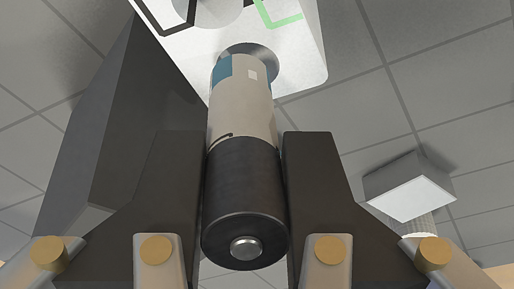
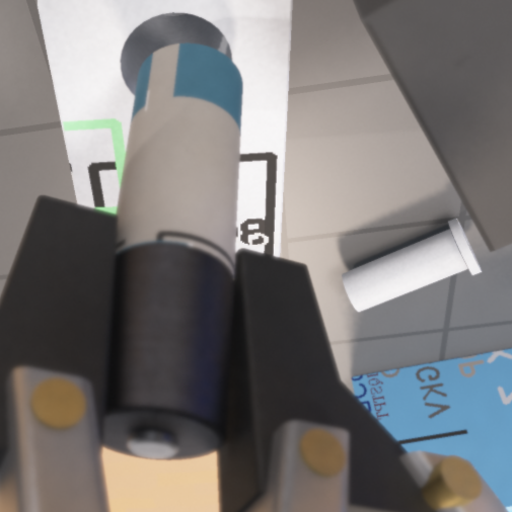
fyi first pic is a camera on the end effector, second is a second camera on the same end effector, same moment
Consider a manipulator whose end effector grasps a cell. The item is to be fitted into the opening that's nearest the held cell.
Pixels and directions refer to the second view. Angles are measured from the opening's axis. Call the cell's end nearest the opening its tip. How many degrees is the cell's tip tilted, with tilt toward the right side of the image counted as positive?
7°
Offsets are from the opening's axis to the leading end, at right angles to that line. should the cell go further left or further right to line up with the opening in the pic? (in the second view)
further left
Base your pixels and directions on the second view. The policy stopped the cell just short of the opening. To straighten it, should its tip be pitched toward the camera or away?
Its tip should be pitched away from the camera.
